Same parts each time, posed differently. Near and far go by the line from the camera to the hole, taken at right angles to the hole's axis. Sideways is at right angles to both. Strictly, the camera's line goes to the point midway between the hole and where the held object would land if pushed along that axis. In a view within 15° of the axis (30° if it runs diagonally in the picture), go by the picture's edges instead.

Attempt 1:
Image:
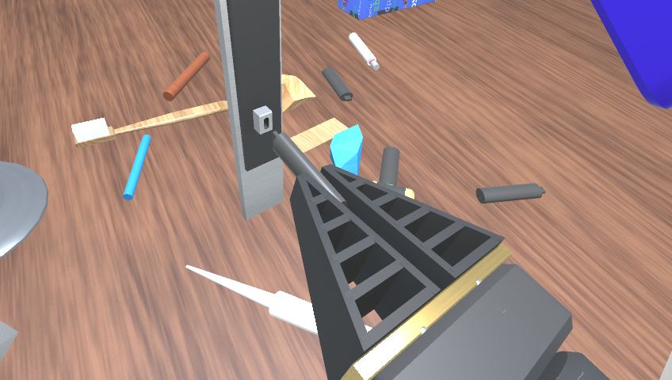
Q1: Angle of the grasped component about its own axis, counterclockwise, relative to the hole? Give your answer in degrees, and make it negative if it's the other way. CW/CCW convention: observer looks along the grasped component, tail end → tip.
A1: +2.1

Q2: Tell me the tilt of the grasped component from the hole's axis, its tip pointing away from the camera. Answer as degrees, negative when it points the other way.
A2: -7.8
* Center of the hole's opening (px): (266, 123)

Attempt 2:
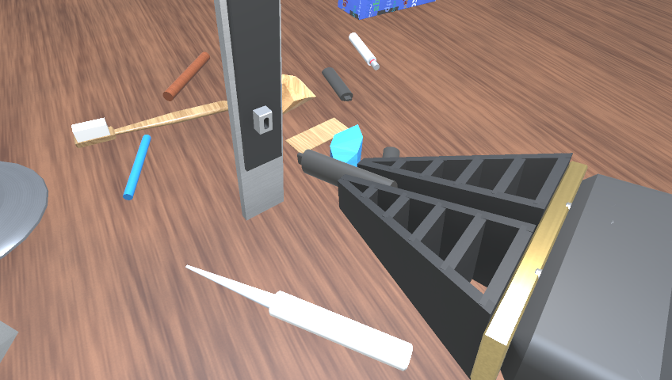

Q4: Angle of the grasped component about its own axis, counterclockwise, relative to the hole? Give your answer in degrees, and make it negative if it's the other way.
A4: 0.0

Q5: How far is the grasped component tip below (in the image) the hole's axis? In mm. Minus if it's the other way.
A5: +1
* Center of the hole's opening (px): (266, 123)

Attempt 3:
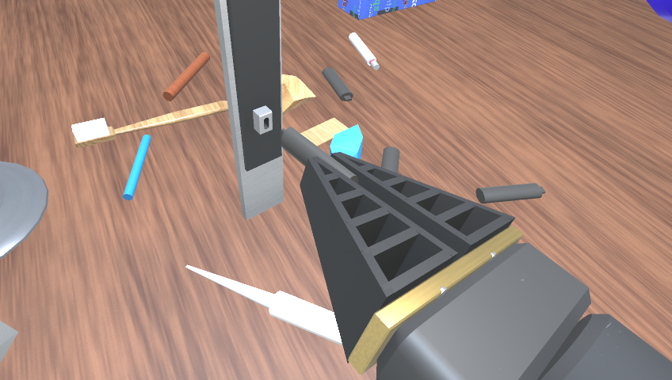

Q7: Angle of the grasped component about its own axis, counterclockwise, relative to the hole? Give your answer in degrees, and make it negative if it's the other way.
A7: -7.4

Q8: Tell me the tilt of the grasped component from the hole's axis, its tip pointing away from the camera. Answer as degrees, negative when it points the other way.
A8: +2.2
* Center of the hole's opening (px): (266, 123)

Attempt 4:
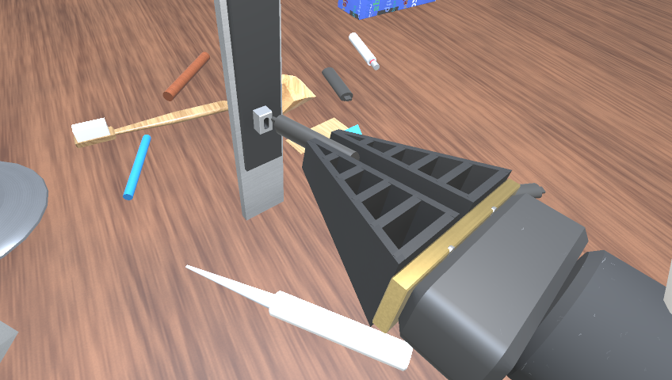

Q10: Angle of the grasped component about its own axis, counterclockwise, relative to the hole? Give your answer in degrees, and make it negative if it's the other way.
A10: +21.7

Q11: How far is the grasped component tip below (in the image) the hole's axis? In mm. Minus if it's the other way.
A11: -3

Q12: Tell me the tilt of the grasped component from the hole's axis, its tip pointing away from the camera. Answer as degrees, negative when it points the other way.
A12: -4.0
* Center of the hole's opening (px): (266, 123)

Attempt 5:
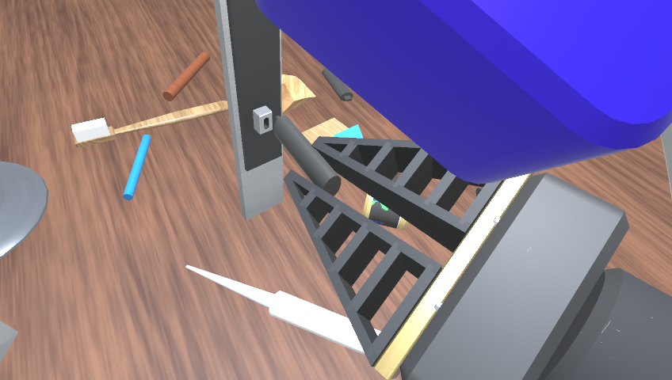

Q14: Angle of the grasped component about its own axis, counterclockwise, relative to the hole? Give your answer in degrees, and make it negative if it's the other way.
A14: -5.5

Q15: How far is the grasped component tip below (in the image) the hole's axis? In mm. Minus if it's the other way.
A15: -4

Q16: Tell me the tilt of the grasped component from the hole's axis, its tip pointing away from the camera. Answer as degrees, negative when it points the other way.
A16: +4.2
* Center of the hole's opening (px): (266, 123)

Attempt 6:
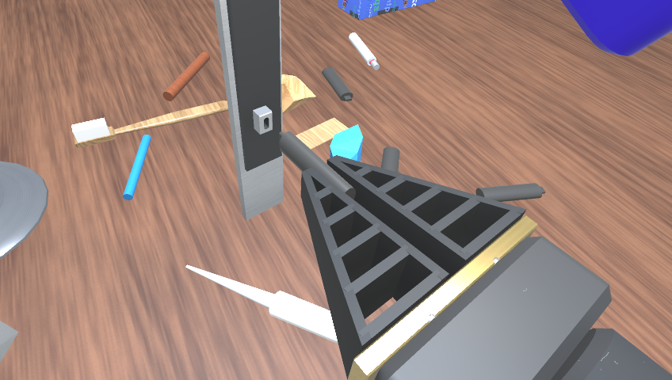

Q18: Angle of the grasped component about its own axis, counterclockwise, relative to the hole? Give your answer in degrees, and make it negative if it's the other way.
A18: 0.0

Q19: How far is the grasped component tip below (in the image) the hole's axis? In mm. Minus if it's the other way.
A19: 0

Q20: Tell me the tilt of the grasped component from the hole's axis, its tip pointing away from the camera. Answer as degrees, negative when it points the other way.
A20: 0.0
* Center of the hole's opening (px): (266, 123)

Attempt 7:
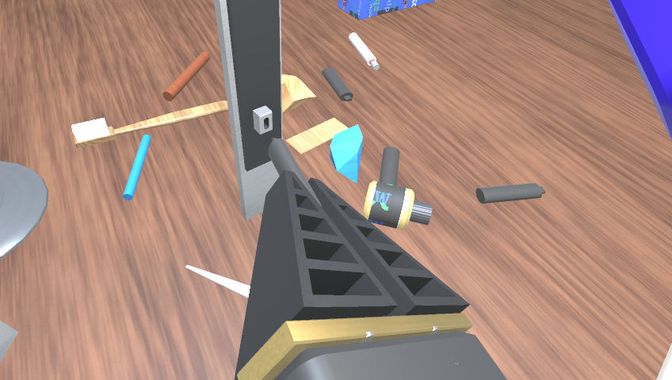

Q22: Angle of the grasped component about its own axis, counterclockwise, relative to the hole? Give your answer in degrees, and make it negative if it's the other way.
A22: -8.3

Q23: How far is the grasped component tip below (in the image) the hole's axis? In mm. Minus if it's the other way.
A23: +4

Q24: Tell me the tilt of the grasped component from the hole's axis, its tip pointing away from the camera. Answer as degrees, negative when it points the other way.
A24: +8.6
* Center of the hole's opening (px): (266, 123)

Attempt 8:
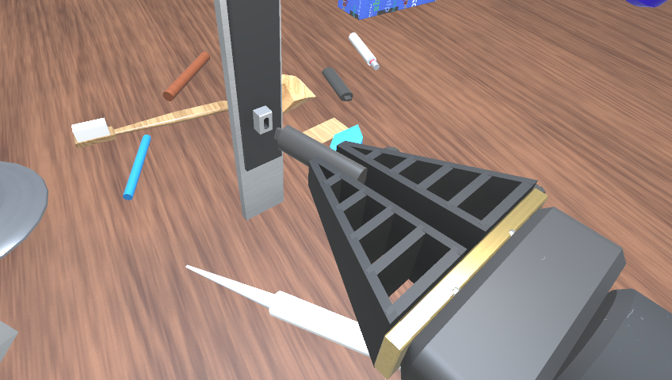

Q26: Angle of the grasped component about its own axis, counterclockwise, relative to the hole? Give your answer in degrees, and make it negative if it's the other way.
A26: -24.7

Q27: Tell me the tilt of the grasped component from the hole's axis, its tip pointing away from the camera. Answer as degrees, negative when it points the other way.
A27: -4.9
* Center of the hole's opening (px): (266, 123)
